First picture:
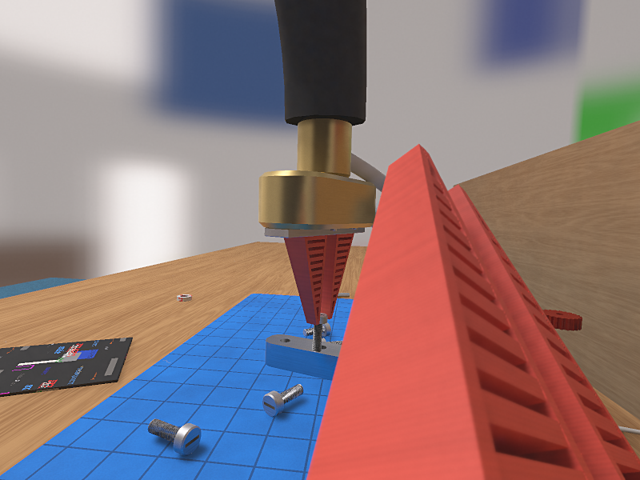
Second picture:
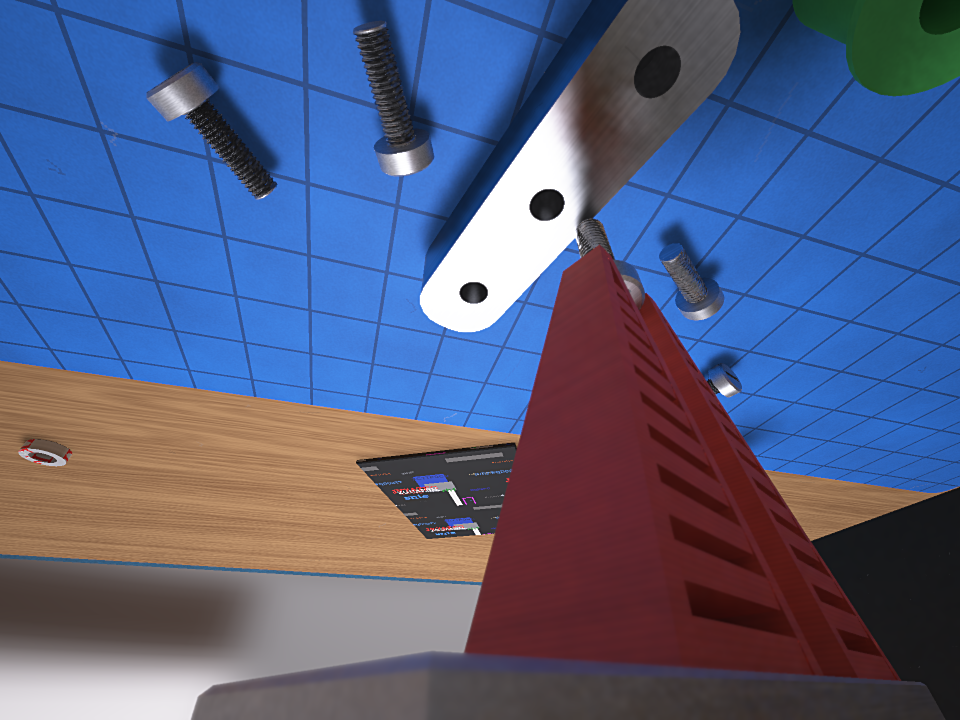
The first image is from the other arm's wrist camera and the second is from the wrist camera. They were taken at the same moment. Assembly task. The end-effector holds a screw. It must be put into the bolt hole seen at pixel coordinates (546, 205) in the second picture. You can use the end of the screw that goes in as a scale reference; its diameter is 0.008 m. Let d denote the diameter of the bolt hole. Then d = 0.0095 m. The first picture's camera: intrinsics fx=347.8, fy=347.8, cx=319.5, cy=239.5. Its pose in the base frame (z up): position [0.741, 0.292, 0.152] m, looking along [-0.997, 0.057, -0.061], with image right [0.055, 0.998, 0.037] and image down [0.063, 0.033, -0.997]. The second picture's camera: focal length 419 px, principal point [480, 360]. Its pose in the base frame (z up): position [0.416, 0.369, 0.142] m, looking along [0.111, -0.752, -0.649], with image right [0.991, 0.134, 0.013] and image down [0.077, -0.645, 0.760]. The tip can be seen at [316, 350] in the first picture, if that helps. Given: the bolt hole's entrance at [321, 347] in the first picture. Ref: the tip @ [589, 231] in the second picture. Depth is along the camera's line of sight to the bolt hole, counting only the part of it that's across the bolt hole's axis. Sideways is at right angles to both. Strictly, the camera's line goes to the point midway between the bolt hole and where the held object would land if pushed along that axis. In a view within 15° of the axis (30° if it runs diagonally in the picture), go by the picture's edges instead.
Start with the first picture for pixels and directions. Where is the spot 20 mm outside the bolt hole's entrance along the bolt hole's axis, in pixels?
[322, 324]
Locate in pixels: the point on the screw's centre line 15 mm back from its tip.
[317, 333]
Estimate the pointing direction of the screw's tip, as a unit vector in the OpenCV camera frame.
[-0.06, 1.00, 0.03]
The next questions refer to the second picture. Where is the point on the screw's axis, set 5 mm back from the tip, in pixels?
[592, 241]
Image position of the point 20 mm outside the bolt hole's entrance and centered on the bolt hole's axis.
[556, 249]
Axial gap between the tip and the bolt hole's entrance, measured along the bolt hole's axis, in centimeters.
0.2 cm
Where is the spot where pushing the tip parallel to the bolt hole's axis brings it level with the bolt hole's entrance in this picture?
[587, 227]
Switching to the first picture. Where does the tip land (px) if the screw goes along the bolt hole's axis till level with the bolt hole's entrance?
[316, 352]
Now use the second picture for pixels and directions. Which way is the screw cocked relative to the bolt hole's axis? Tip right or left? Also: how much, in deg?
right, 1°
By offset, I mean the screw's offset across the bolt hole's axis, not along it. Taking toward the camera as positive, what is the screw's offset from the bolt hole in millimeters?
-11 mm
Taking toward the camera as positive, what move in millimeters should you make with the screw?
11 mm
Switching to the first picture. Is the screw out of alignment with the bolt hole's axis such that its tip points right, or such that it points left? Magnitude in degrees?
left, 1°
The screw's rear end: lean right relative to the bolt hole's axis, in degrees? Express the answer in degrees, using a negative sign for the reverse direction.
1
